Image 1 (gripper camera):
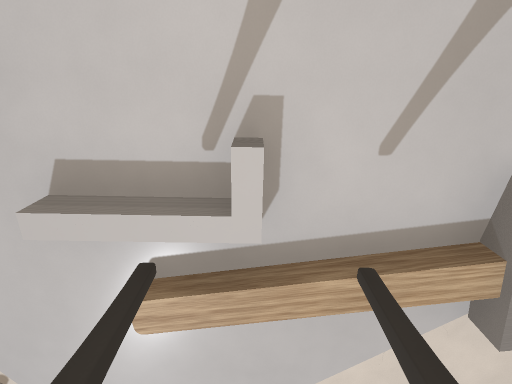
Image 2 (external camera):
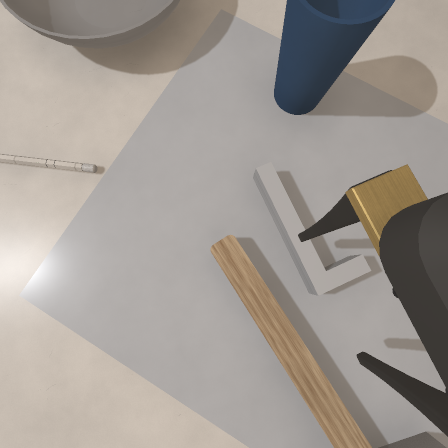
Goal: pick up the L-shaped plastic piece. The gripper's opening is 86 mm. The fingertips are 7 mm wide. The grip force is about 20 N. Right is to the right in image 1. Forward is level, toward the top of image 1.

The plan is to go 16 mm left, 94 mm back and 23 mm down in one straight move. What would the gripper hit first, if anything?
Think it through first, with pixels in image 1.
Path of the gripper's tip: (257, 270) to (230, 377)
Height above the table: 50 mm to 27 mm
Nothing is in the way.
Answer: Nothing
